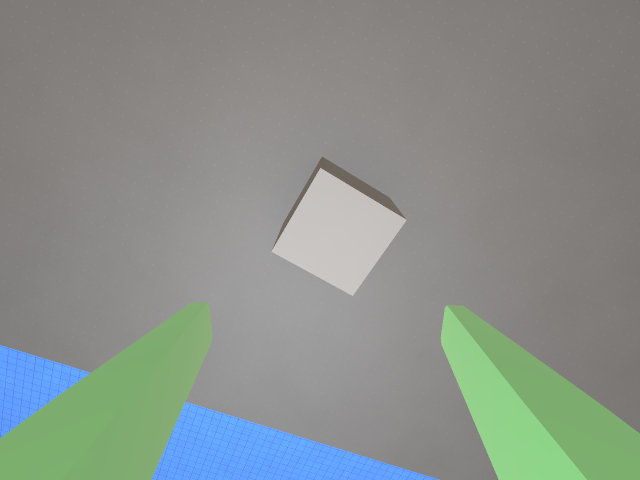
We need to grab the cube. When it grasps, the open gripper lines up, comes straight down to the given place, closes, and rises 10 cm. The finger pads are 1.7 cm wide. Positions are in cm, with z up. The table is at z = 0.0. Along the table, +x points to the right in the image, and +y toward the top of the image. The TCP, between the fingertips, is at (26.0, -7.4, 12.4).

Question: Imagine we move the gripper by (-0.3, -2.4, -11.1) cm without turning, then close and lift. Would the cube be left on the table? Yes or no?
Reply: Yes

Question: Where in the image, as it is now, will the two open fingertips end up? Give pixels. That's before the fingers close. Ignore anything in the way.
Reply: (259, 262) and (385, 264)

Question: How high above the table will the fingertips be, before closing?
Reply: 1.2 cm
